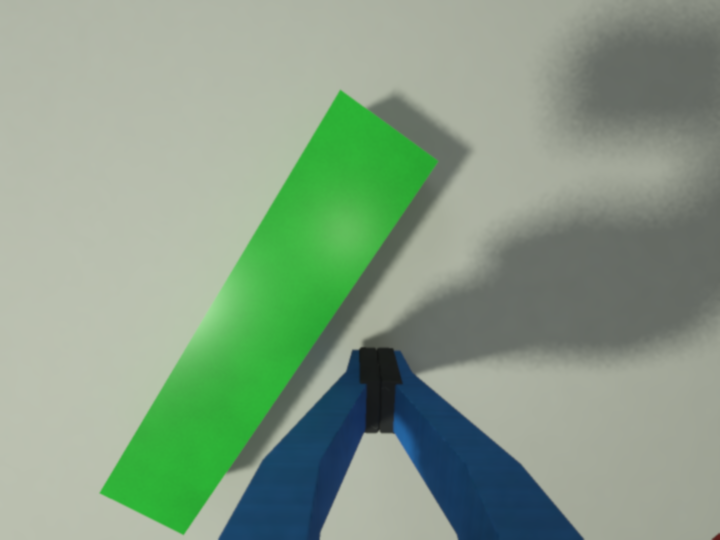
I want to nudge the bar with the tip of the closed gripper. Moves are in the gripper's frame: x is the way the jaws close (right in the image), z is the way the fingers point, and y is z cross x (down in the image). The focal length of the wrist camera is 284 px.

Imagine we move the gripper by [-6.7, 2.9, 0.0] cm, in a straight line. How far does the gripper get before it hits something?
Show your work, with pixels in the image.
Path of the gripper's tip: [375, 369] to [236, 421]
Height above the table: 0.6 cm to 0.6 cm
After 2.7 cm, a finger hits the bar at [276, 398].
Answer: About 2.7 cm
